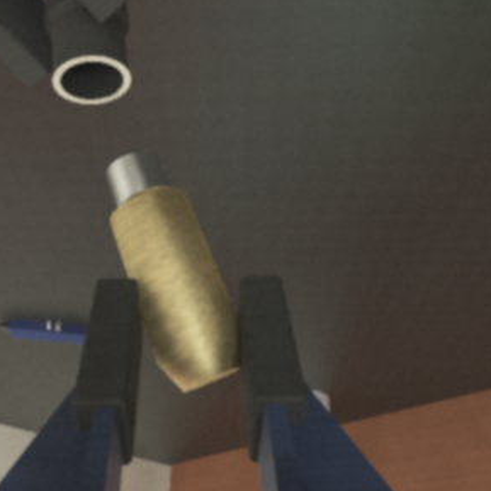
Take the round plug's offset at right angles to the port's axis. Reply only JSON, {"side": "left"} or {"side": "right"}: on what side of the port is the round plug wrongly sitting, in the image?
{"side": "right"}
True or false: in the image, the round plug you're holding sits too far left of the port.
False
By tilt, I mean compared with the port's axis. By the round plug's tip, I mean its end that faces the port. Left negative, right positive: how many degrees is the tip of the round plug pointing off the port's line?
-12°
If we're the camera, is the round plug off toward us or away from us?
away from us
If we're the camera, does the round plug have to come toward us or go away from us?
toward us
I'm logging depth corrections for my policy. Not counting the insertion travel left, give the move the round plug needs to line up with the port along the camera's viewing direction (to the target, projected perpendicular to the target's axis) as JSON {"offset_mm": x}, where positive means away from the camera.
{"offset_mm": -16}
